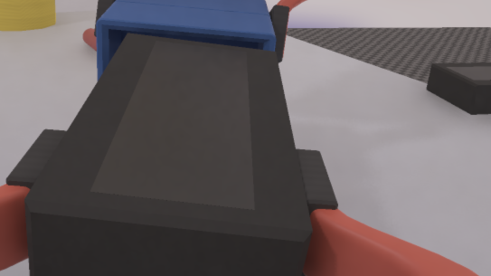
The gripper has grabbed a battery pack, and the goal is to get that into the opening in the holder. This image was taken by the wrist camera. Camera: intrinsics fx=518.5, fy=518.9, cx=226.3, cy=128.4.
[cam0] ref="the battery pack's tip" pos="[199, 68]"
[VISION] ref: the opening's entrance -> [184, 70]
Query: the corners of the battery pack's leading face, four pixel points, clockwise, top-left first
[132, 36], [270, 53], [262, 99], [130, 83]

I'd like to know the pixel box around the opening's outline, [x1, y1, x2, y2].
[107, 30, 264, 108]

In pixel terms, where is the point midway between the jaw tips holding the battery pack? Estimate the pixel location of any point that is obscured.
[181, 175]

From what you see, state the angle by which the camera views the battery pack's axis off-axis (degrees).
21

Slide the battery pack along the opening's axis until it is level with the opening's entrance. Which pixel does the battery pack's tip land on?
[200, 65]

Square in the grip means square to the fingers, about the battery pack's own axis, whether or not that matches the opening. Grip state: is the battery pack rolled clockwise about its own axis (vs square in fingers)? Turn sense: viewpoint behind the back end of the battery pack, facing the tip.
yes

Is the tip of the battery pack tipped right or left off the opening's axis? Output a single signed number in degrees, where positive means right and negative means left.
0

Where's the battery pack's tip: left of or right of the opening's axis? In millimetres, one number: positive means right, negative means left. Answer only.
4.5

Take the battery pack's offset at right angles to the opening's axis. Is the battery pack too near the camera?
Yes

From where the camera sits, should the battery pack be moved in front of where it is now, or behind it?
behind

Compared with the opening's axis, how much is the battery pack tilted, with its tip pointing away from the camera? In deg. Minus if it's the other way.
-1
